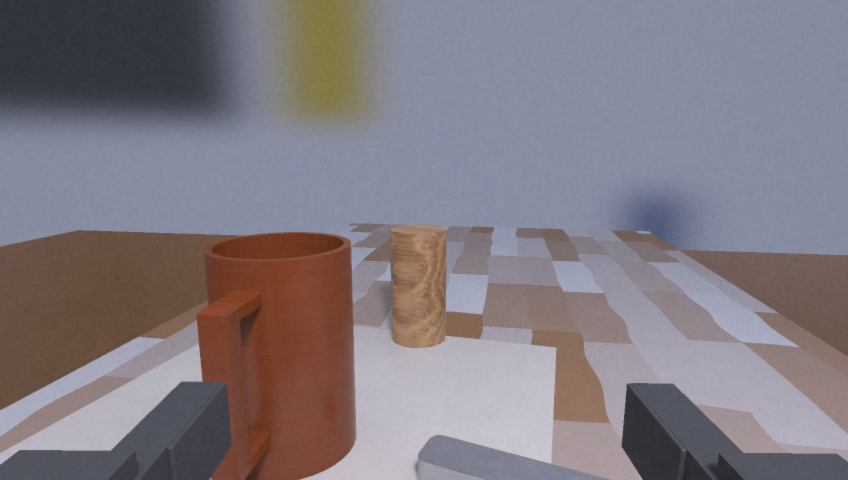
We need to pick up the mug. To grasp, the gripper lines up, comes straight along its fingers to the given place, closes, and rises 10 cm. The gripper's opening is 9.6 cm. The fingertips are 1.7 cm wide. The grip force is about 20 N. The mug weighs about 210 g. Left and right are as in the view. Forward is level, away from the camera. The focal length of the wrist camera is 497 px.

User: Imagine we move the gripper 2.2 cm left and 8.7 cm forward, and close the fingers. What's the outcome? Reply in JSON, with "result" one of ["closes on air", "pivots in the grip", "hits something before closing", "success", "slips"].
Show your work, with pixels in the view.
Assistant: Open fingertips: (257, 301) and (488, 301)
Their height above the table: 8.8 cm
Way in: a finger hits the mug at (227, 336).
Answer: {"result": "hits something before closing"}
